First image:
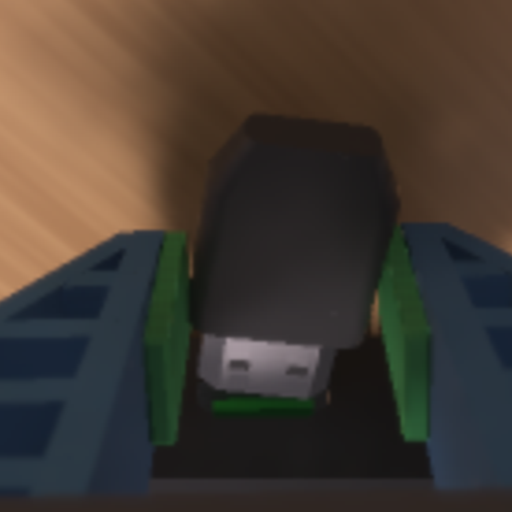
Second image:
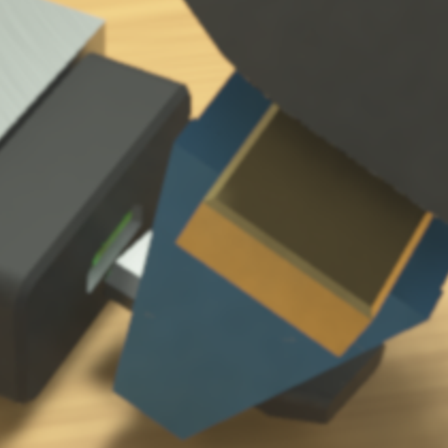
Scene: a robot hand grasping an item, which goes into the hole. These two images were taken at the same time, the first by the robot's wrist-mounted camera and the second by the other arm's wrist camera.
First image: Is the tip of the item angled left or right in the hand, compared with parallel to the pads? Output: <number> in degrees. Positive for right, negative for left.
-10

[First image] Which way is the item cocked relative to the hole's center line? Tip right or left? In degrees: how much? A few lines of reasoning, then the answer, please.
Tip at [261, 380]
30 mm back along its center line: [308, 158]
If it were straight, that would be at [250, 166]
The difference has a component of 58.7 px right
At about 10.65 px/mm, that's 58.7 / 10.65 = 5.5 mm
Its rear end leans asin(5.5 / 30) = 11° that way, so its tip points left
Answer: 11° left

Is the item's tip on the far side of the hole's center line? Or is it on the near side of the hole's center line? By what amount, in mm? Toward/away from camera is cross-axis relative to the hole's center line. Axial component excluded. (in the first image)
0.0 mm

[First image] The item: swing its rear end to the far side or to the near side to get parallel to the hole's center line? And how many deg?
3° to the near side
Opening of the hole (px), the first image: [262, 399]
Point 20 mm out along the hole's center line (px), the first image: [256, 268]
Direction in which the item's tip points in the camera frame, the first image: [-0.12, 0.81, 0.58]
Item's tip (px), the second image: [137, 251]
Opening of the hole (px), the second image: [115, 243]
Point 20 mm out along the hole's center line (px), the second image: [259, 298]
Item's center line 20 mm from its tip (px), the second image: [267, 330]
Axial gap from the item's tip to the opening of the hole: 3.1 mm
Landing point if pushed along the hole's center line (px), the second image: [115, 243]
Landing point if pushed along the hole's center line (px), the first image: [262, 399]

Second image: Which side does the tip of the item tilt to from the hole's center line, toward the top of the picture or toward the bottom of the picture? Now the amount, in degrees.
10° up
